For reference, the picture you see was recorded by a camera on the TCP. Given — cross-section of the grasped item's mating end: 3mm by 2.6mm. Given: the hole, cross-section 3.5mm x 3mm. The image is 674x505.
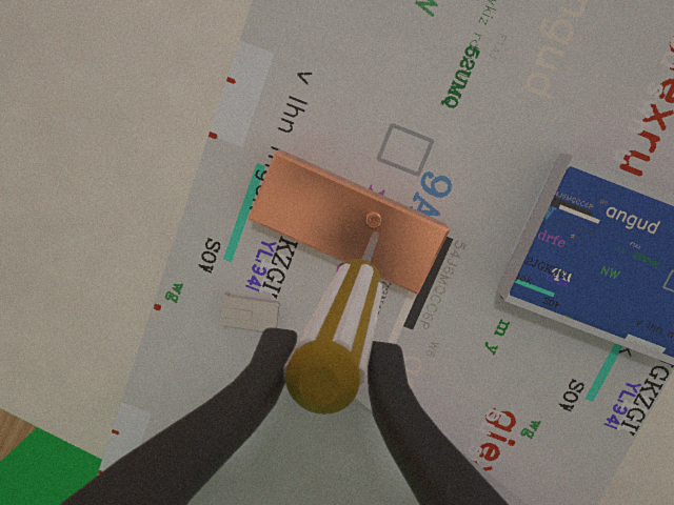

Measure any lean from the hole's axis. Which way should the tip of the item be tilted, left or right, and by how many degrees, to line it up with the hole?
Left, 4 degrees
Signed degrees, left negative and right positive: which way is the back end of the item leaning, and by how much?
-4°
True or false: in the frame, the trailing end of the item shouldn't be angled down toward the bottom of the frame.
False
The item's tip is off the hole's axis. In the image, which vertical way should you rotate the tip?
Up
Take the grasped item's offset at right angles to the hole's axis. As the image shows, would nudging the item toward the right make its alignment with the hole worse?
Yes
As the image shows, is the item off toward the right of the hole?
Yes
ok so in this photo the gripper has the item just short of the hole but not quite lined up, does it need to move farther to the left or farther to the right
farther to the left
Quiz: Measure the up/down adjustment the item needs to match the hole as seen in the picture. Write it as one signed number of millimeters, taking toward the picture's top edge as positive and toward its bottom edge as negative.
+4.4 mm
